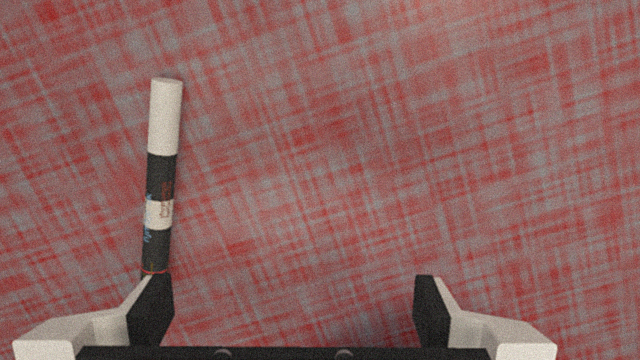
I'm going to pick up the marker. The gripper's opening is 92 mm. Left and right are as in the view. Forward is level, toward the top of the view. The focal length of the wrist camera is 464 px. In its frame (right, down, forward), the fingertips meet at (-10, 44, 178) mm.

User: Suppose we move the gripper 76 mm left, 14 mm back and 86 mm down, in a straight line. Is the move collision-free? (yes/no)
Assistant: yes

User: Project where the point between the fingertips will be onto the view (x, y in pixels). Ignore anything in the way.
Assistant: (169, 233)
